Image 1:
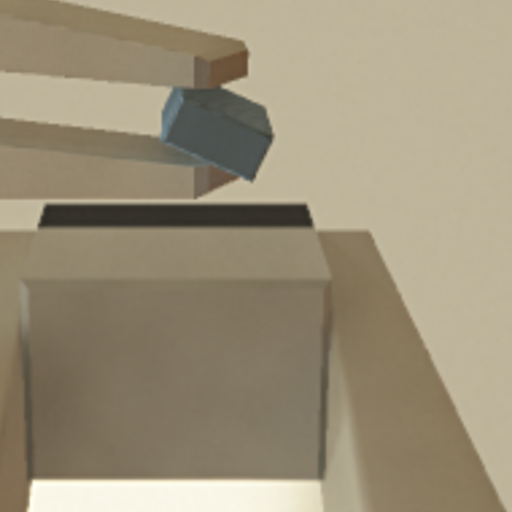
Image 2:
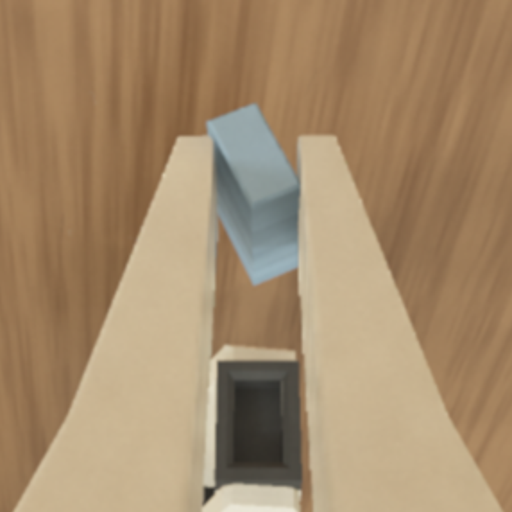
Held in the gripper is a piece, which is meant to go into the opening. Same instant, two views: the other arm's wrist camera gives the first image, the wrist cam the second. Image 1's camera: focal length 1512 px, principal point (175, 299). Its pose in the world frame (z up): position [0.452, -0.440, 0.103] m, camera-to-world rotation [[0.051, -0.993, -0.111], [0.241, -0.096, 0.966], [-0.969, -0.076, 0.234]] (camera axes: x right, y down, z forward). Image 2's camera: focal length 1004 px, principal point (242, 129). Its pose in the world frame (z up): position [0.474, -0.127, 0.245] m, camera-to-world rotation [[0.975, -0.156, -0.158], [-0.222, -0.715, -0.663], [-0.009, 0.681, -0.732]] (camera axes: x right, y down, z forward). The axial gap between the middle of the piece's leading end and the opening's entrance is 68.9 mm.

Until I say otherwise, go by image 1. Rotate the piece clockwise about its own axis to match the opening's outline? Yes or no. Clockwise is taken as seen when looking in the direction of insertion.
Yes
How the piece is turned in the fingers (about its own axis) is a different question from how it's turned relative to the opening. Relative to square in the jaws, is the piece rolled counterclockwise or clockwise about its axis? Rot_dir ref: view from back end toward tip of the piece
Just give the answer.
Counterclockwise
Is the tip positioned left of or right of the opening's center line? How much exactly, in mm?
Right, 6 mm
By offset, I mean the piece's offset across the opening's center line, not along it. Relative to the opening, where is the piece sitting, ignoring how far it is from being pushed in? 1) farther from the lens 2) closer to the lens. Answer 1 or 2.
1
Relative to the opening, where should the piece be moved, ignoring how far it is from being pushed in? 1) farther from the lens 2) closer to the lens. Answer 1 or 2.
2
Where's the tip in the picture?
(217, 140)
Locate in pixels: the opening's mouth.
(175, 292)
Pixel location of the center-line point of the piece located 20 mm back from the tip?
(214, 113)
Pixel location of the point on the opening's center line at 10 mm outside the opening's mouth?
(175, 261)
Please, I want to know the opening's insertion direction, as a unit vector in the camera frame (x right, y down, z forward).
[0.00, 0.31, -0.95]
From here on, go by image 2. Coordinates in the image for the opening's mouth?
(258, 418)
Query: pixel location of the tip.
(255, 237)
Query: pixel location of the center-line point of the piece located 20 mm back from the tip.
(254, 167)
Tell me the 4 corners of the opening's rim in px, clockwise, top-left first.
(234, 377), (281, 377), (283, 460), (233, 460)
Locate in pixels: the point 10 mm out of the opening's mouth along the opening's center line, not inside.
(258, 402)
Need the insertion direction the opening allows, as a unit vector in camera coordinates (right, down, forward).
[0.01, 0.54, 0.84]
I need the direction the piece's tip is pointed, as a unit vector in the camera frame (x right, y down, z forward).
[0.02, 0.54, 0.84]
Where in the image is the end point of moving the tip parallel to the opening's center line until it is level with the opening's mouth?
(256, 390)
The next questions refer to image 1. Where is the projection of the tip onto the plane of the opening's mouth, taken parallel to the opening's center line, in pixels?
(236, 294)
